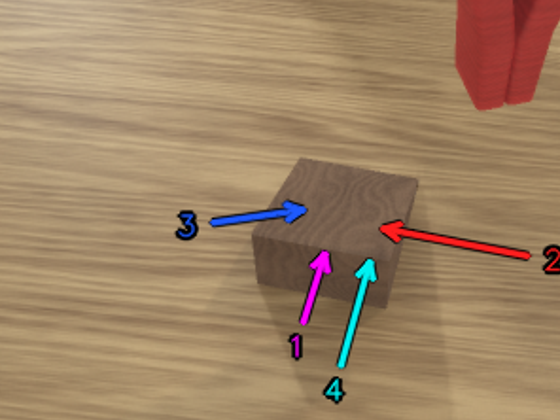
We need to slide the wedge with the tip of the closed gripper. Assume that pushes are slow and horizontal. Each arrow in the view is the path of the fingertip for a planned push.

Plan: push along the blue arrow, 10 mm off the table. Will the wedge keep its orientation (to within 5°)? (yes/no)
no
